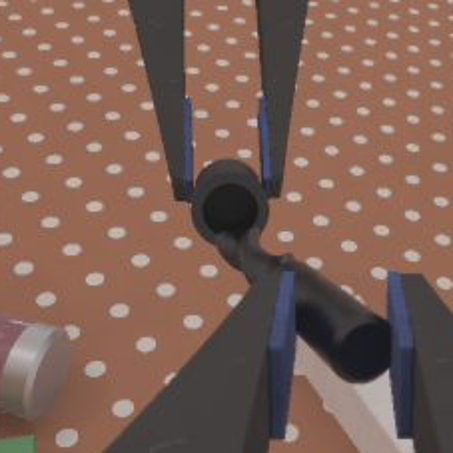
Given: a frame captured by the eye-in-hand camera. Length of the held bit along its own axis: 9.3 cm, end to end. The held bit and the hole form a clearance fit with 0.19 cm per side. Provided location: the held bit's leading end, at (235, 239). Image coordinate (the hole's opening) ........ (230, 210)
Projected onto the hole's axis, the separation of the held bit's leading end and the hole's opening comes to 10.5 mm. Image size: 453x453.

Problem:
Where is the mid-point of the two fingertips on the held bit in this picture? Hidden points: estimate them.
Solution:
(341, 310)

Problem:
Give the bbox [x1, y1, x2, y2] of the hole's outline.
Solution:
[202, 183, 258, 237]

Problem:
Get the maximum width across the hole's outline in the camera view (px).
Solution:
56 px

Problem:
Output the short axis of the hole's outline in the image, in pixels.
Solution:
54 px

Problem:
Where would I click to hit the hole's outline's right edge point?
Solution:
(258, 210)

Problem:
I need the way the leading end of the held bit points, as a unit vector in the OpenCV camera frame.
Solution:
[-0.36, -0.14, 0.92]

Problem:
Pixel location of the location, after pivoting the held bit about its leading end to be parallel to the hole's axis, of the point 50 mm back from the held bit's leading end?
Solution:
(242, 291)

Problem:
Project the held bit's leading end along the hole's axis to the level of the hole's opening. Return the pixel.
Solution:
(234, 232)

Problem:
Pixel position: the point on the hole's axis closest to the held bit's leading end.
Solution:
(231, 217)

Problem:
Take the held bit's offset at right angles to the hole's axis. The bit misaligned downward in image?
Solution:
Yes

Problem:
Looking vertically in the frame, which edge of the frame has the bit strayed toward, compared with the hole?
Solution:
The bottom edge

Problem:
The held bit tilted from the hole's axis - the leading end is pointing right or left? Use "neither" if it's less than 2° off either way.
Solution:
Left
